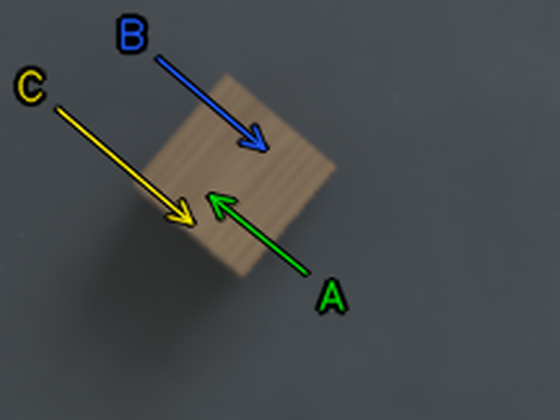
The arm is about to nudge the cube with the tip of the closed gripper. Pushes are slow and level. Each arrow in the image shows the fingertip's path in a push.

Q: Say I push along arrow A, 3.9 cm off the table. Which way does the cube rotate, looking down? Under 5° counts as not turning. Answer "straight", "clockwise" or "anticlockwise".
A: clockwise
